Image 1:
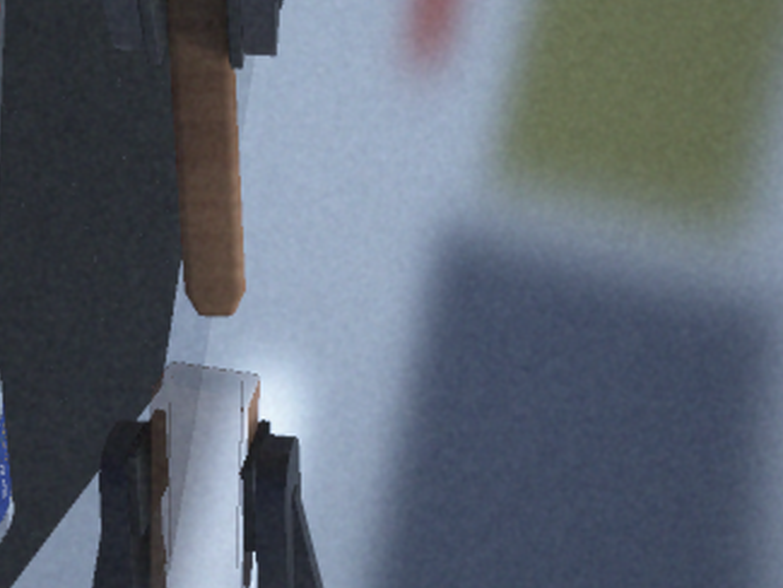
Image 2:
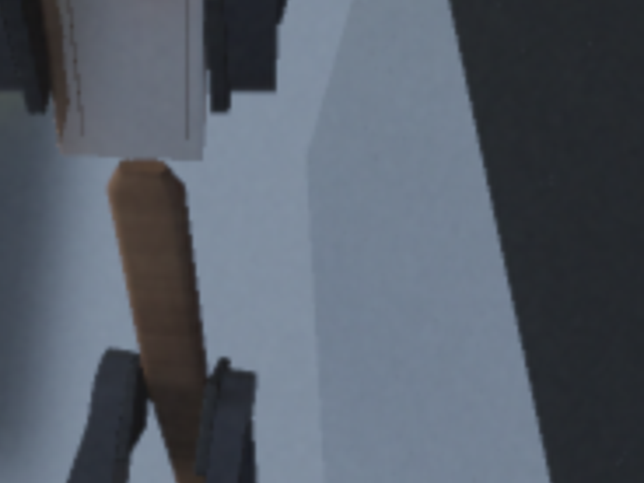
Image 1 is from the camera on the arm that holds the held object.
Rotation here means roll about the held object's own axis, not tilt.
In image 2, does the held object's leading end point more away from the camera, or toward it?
toward
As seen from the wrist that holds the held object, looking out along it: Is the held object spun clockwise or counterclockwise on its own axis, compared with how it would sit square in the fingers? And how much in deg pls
clockwise, 3 degrees
